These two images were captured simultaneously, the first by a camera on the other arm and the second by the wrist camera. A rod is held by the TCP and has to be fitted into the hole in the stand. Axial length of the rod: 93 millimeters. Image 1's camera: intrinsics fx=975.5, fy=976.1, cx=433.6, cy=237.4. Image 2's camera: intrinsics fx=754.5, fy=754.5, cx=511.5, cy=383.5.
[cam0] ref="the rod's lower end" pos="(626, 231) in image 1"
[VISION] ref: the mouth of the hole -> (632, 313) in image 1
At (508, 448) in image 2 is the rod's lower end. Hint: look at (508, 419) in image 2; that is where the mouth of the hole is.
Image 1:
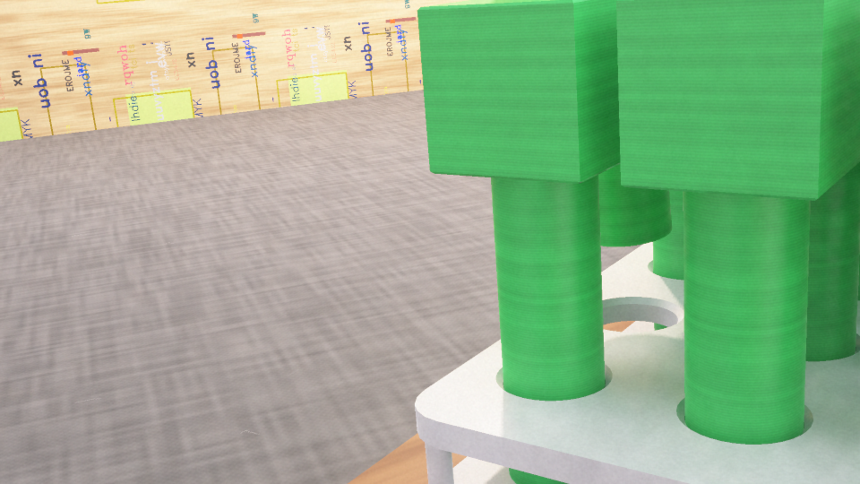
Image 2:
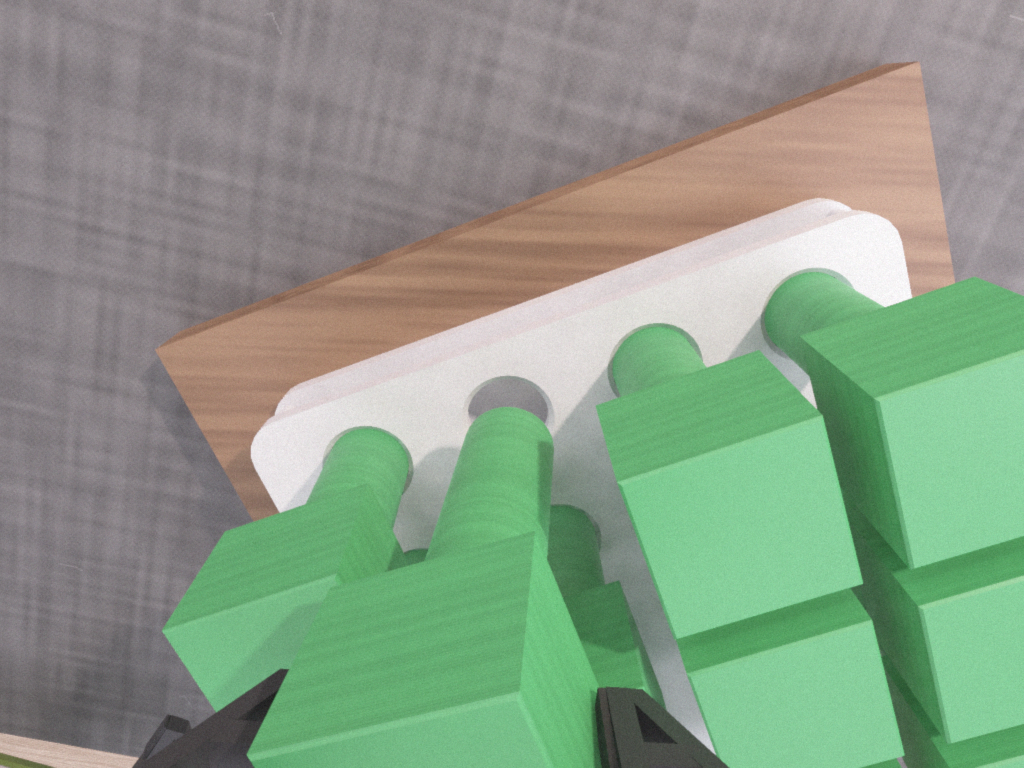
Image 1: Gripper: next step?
Tilt the rod's tail end 4° right and 3° away from the camera, pivoting on its tip. Shift the rod 0.9 mm right and 1.1 mm toward the camera. Then guide it straight in.
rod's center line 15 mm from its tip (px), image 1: (620, 166)
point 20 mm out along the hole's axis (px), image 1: (630, 228)
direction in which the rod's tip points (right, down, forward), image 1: [0.15, 0.94, 0.31]
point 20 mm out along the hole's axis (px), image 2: (508, 456)
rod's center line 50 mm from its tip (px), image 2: (482, 585)
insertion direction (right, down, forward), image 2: [-0.01, -0.36, 0.93]
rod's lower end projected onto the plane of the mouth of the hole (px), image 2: (508, 413)
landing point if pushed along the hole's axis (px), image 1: (628, 311)
